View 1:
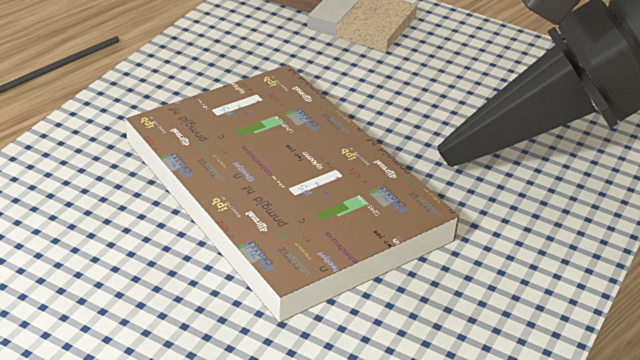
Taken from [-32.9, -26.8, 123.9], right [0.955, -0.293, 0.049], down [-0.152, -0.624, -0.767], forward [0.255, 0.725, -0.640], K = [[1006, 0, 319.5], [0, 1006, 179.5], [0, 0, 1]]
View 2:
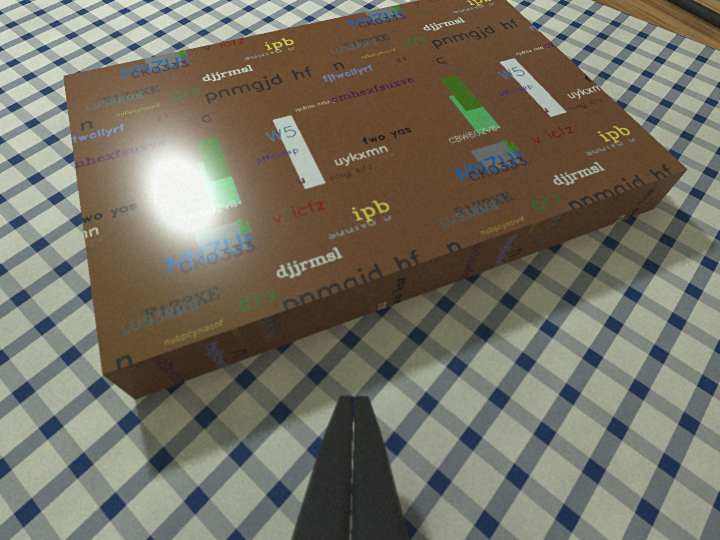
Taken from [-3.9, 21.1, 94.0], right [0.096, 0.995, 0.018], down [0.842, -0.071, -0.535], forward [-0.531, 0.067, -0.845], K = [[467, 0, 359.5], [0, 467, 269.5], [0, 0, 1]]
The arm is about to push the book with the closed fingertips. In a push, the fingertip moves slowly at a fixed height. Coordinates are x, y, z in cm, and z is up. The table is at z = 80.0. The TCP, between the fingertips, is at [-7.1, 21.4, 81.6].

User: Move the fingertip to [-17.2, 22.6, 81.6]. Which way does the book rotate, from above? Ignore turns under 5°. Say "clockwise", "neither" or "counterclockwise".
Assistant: neither
